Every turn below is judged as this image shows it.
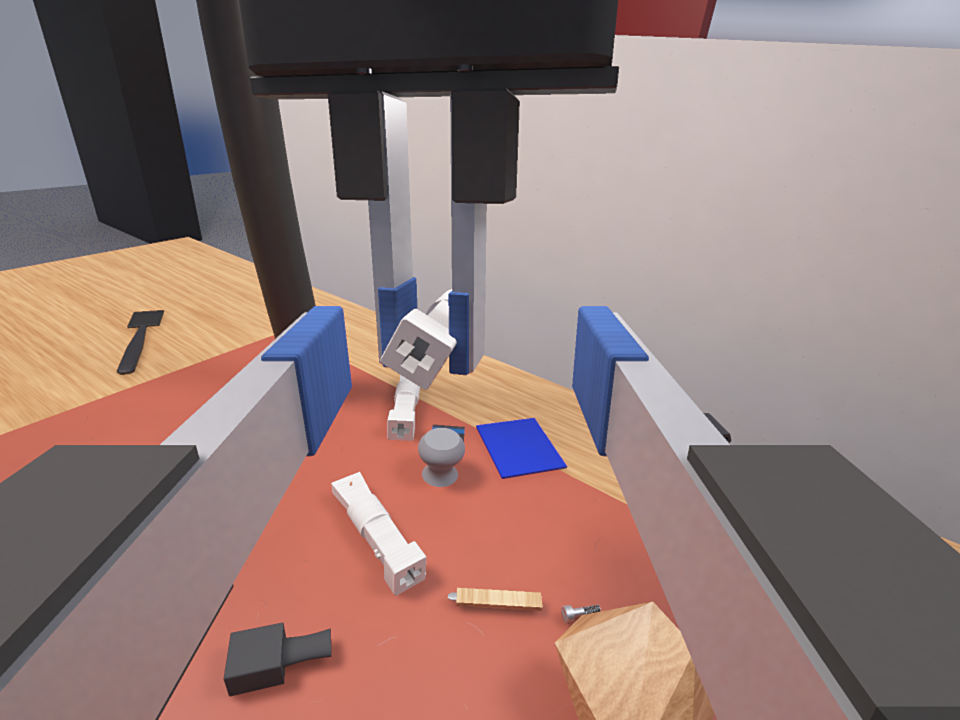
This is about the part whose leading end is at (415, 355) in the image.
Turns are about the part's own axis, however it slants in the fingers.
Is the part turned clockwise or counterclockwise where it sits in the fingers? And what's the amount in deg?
clockwise, 29.8°
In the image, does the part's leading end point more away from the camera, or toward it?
toward
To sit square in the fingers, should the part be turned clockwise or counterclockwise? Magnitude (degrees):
counterclockwise, 29.8°
